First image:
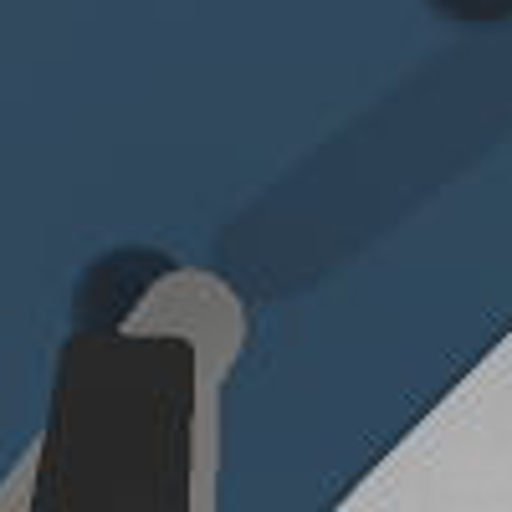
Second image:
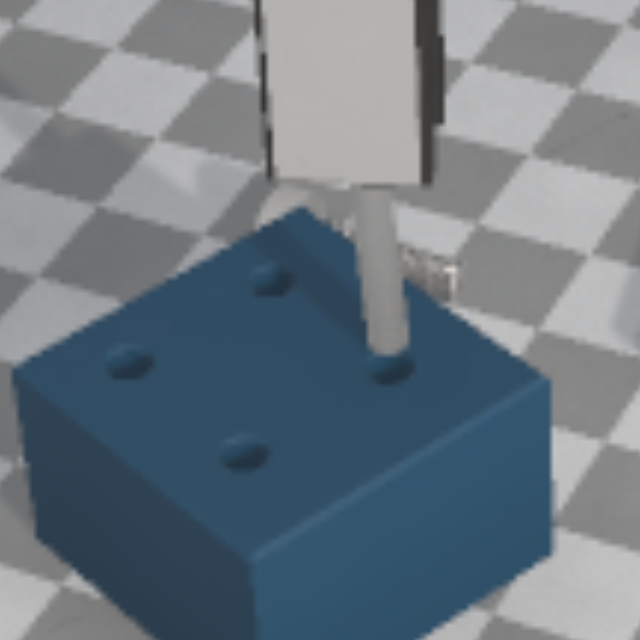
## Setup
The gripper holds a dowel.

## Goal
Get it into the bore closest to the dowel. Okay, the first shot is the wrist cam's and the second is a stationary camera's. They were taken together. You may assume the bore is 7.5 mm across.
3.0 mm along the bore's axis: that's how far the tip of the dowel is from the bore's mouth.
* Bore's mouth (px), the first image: x=138, y=311
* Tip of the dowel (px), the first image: x=191, y=323
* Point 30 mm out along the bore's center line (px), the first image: x=118, y=486
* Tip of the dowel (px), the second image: x=388, y=339
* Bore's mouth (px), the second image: x=389, y=366
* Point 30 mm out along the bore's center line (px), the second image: x=380, y=222
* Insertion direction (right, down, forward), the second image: [0.07, 0.74, 0.67]
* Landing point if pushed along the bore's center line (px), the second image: x=389, y=353
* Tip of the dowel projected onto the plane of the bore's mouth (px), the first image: x=192, y=308
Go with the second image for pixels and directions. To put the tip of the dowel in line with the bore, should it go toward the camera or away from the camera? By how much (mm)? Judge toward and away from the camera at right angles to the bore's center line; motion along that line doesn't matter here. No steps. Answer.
Toward, 3.3 mm
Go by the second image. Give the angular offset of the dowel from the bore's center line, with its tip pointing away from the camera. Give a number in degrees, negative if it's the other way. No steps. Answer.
10
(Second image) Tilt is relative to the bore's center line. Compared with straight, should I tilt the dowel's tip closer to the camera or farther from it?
Closer to the camera.
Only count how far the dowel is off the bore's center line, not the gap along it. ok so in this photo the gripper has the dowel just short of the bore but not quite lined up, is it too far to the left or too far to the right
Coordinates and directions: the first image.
too far to the right
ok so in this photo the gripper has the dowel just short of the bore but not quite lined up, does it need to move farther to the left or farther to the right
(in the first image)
farther to the left
